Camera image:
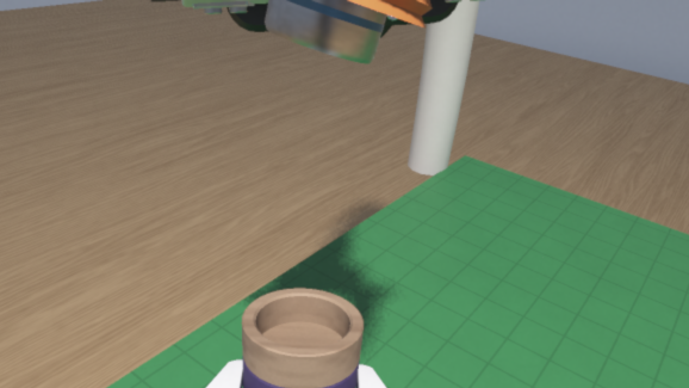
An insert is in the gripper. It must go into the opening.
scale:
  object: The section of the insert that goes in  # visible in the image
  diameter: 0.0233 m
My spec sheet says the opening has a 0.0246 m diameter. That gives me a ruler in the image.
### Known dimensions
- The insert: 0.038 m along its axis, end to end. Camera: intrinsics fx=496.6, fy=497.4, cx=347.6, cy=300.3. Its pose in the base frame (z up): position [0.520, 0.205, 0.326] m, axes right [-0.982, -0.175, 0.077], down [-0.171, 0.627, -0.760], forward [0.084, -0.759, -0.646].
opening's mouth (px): (303, 318)
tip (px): (319, 45)
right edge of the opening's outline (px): (350, 320)
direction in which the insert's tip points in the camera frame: [-0.29, 0.82, 0.49]
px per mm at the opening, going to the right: 3.8

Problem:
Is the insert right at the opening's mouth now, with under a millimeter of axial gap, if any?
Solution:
no
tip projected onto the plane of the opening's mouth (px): (305, 303)

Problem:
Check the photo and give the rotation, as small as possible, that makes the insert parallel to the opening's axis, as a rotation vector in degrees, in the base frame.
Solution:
[-2, 12, 2]

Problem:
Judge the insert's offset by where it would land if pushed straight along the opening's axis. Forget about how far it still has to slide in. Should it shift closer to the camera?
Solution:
Yes

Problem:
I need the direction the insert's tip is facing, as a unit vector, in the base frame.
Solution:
[0.19, 0.19, -0.96]

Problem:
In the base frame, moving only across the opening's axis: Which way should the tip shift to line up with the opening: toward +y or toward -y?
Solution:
+y
